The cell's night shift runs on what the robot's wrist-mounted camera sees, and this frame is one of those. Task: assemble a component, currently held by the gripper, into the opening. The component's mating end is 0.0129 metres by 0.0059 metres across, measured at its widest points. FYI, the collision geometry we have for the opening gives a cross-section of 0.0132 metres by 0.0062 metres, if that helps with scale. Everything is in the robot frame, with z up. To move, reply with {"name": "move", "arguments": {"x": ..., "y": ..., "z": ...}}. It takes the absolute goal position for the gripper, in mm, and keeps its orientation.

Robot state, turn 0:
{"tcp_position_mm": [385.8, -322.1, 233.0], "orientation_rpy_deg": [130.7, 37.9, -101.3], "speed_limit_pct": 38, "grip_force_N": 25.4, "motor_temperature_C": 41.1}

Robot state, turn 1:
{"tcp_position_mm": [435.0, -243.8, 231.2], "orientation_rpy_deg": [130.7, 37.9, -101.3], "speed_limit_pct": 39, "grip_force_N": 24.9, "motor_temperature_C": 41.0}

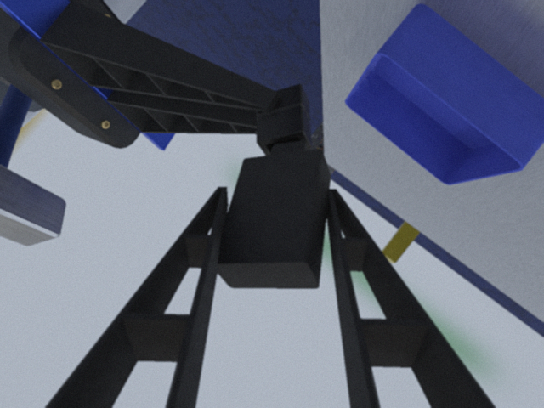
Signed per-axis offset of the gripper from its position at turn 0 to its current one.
[49.2, 78.3, -1.8]

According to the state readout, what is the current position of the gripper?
[435.0, -243.8, 231.2]
